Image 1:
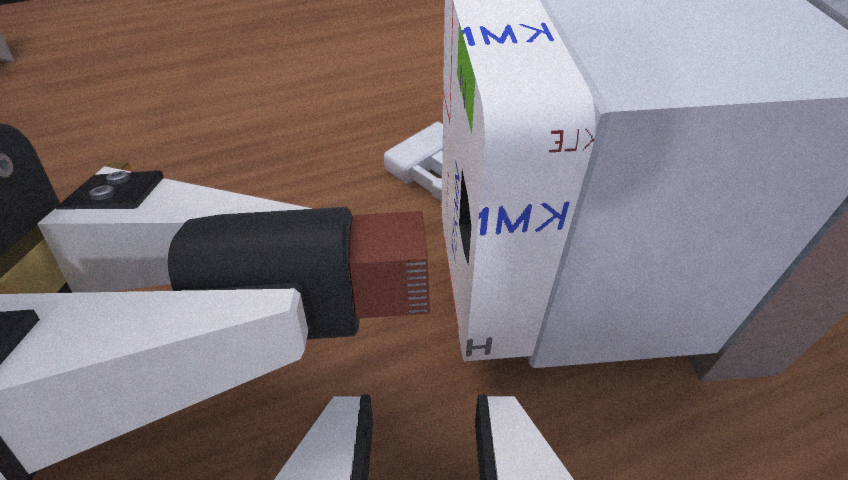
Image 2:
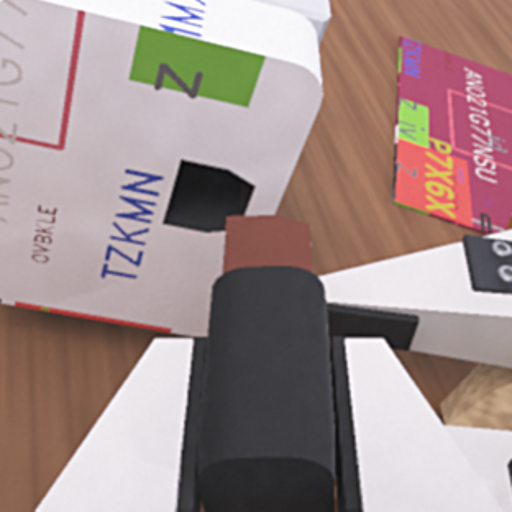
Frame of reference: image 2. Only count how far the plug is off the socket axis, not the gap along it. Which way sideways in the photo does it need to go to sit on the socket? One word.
left

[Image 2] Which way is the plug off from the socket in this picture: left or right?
right

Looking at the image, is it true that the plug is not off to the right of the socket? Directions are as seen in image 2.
No

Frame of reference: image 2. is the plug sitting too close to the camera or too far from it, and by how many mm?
too far from the camera, 2.2 mm

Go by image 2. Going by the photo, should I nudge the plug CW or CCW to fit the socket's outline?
Nudge it 19° CW.

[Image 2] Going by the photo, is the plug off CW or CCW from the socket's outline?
It's off 19° CCW.

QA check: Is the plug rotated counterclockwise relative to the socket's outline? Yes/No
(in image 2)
Yes
